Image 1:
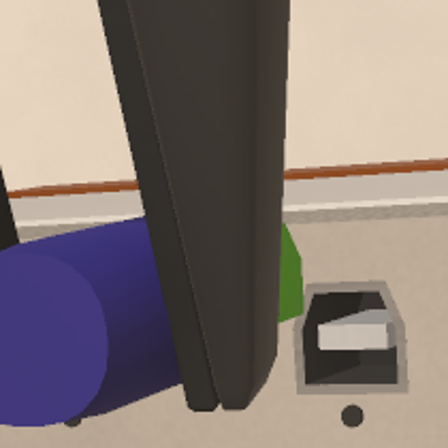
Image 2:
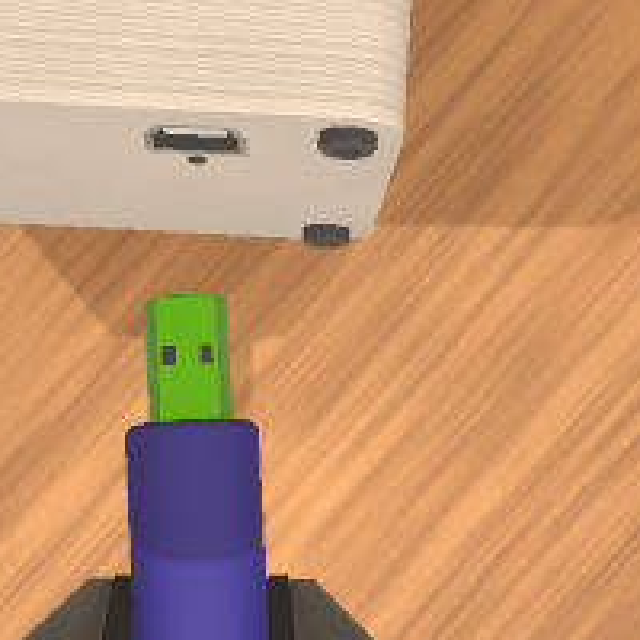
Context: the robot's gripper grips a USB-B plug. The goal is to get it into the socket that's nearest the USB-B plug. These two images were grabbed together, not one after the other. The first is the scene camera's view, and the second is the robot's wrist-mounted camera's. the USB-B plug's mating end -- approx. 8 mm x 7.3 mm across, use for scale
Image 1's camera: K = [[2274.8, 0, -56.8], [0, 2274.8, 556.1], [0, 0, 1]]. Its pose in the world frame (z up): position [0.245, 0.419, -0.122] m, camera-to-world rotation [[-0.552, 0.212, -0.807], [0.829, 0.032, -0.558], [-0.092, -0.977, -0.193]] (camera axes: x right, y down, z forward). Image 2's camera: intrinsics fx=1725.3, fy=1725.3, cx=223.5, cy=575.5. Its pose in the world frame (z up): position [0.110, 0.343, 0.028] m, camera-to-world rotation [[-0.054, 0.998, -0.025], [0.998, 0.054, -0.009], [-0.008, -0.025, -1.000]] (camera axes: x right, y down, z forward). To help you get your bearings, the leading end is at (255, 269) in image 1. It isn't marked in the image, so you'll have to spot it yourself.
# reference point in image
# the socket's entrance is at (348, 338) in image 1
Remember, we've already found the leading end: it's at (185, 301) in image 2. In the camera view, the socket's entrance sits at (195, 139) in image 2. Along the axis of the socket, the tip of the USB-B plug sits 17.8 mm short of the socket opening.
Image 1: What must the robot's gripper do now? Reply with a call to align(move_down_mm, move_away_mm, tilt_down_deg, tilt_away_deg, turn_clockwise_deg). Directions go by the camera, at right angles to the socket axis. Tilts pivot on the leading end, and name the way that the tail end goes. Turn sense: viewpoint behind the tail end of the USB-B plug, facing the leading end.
align(7.7, 2.0, -1, 6, 0)
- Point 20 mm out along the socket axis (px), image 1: (246, 371)
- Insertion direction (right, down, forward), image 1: [0.55, -0.21, 0.81]
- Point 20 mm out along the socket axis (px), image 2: (184, 337)
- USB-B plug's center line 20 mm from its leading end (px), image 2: (195, 509)
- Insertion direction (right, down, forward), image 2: [0.05, -1.00, 0.02]
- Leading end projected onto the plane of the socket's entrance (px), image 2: (195, 117)
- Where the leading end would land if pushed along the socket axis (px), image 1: (345, 247)
